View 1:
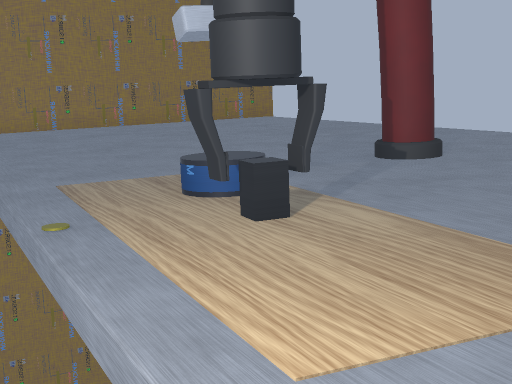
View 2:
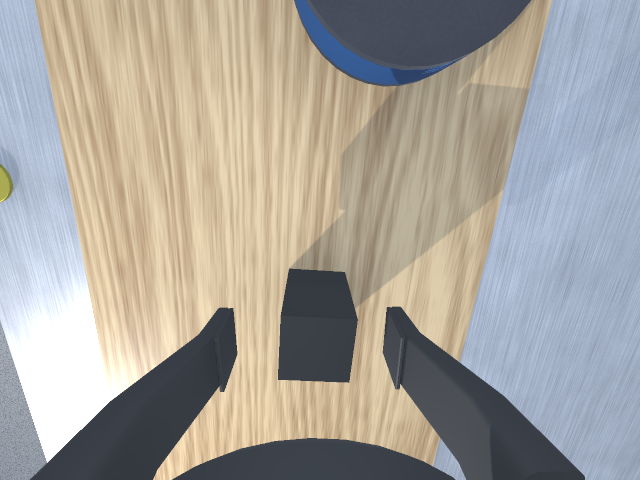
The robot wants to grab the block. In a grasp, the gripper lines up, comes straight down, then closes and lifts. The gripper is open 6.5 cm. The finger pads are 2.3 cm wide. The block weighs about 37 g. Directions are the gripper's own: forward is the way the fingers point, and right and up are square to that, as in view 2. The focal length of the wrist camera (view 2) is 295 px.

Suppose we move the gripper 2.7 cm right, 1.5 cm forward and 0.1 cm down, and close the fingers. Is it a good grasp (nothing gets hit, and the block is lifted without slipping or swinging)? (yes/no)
no

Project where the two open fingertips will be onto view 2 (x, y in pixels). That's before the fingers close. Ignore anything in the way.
(298, 313) and (430, 312)

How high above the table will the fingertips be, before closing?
1.8 cm
